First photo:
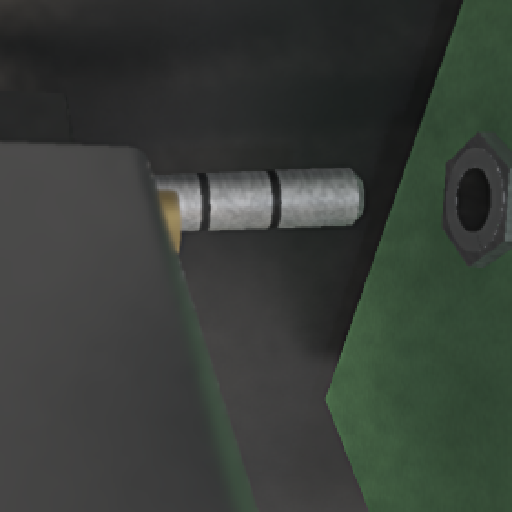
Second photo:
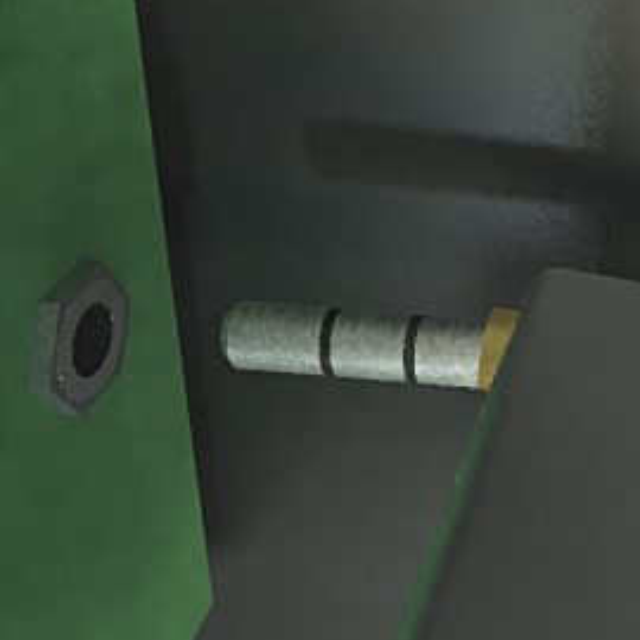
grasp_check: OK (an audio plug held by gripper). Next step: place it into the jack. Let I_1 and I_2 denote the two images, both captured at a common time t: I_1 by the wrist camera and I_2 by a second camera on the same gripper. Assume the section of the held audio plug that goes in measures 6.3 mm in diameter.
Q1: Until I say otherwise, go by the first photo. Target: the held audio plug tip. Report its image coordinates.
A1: (357, 196)

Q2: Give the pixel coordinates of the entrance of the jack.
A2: (473, 199)

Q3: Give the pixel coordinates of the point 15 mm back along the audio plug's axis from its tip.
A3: (219, 201)

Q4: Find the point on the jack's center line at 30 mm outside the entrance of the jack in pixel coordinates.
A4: (193, 190)

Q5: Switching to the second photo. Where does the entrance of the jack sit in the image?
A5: (92, 339)

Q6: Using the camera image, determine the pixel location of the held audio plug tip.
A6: (231, 333)

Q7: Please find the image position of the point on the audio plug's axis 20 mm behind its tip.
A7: (450, 351)

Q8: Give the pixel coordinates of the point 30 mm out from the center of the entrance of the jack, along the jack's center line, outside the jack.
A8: (428, 395)

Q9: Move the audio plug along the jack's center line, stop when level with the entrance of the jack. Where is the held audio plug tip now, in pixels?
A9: (102, 311)

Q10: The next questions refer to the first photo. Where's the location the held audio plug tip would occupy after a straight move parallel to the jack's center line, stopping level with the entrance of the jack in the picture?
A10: (459, 199)

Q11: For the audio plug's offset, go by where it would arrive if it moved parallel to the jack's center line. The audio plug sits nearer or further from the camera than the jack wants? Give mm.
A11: Further, 3 mm.

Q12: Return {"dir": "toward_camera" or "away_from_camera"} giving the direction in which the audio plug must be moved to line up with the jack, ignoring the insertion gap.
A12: {"dir": "toward_camera"}

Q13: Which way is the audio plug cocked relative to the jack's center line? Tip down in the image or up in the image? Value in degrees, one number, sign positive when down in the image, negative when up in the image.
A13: -4

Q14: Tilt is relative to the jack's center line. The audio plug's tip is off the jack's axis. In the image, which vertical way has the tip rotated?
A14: Up

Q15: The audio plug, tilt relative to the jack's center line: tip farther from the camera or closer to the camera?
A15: Closer
